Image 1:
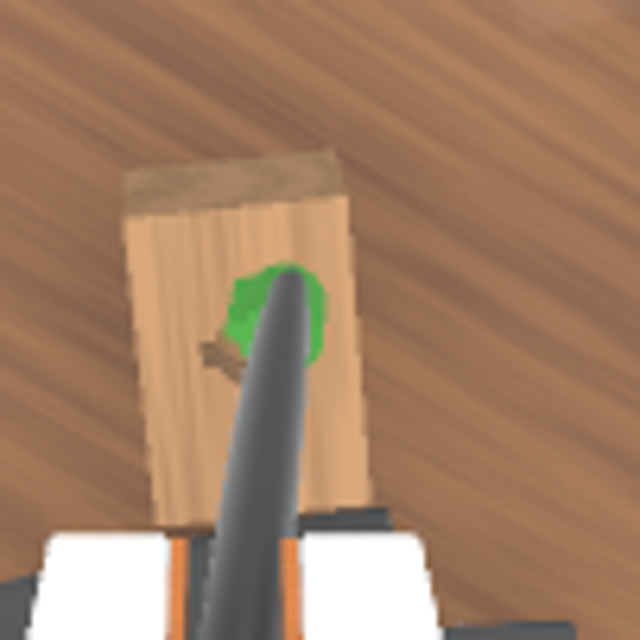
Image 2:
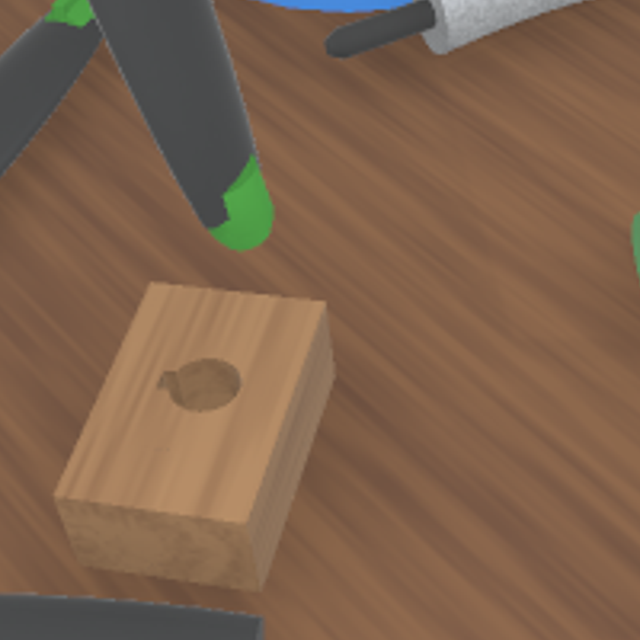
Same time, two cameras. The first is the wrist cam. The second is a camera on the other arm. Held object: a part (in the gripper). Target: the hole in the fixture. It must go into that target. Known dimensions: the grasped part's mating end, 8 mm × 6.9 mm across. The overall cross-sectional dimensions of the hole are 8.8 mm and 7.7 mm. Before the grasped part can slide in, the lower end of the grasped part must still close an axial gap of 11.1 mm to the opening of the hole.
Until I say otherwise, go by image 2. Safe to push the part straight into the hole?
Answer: Not yet. Swing the part's back end 9.7 degrees right, pivoting on its tip. Roll it 14.8 degrees counterclockwise, as seen from its back end. Move the part 7.4 mm left and 8.9 mm toward the camera. Then guide it straight in.
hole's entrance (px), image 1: (254, 349)
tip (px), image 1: (287, 288)
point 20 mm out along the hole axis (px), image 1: (269, 463)
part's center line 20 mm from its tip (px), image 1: (269, 424)
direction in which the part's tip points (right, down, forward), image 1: [0.09, -0.35, 0.93]
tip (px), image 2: (247, 232)
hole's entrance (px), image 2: (204, 384)
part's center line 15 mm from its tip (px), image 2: (199, 114)
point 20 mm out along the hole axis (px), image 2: (170, 234)
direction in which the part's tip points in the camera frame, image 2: [0.24, 0.52, 0.82]
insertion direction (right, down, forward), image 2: [0.07, 0.57, 0.82]
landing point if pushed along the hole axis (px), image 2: (261, 314)
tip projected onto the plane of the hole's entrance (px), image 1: (277, 234)
